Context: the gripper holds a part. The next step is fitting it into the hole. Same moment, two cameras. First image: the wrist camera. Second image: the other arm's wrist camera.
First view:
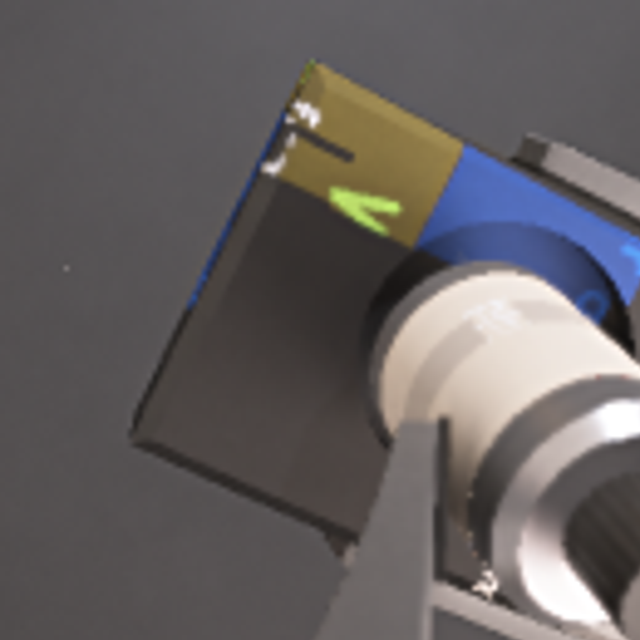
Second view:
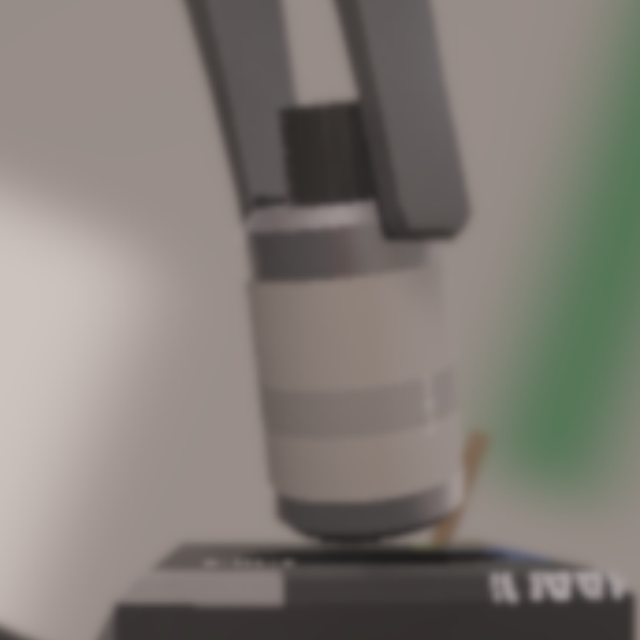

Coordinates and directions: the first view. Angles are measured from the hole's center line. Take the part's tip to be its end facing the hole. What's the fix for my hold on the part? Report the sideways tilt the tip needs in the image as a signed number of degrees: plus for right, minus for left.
11°

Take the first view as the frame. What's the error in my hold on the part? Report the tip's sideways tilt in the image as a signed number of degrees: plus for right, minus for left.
-11°

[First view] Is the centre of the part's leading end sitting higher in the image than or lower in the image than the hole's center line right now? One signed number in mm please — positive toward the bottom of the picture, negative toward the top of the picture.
-2

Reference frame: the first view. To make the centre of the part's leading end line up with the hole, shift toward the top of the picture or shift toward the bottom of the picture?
down

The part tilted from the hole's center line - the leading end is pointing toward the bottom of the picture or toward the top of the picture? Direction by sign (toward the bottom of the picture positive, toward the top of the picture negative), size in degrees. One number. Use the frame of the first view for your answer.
-14

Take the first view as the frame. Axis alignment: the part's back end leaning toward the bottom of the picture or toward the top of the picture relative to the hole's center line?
down
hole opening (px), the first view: (498, 362)
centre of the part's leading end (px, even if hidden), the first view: (466, 354)
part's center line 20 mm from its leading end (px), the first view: (536, 433)
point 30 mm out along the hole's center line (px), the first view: (556, 424)
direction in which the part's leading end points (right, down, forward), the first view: [-0.38, -0.29, 0.88]
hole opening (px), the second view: (375, 556)
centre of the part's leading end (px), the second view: (369, 515)
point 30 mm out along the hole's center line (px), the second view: (374, 315)
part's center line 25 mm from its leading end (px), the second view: (350, 322)
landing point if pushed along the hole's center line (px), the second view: (369, 553)
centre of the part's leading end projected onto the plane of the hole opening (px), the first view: (459, 345)

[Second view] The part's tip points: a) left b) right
b

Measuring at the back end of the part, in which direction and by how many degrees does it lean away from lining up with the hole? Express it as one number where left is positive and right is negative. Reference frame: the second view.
+5°
